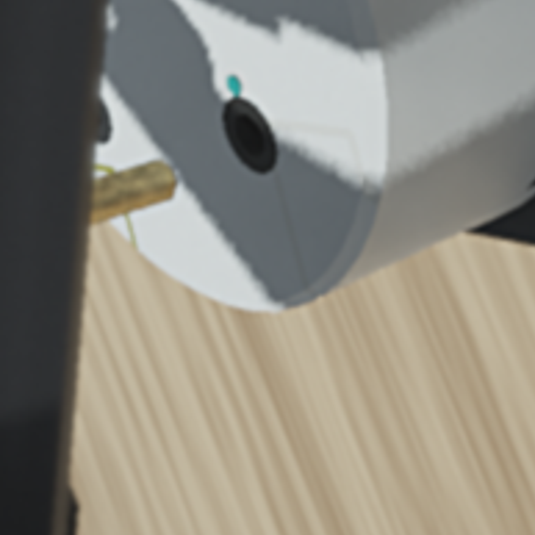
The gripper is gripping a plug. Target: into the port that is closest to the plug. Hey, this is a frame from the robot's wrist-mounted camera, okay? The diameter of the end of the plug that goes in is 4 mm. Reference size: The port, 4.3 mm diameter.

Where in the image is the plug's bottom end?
(167, 178)
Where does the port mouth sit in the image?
(249, 134)
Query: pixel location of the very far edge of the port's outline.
(238, 139)
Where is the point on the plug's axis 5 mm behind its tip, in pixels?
(122, 192)
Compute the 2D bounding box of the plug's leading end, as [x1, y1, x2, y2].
[157, 163, 177, 193]
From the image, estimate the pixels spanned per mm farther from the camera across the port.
5.9
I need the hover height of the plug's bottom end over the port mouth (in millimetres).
9 mm
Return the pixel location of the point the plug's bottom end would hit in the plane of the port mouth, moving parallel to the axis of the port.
(249, 144)
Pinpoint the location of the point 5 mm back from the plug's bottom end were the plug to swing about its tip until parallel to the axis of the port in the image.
(121, 197)
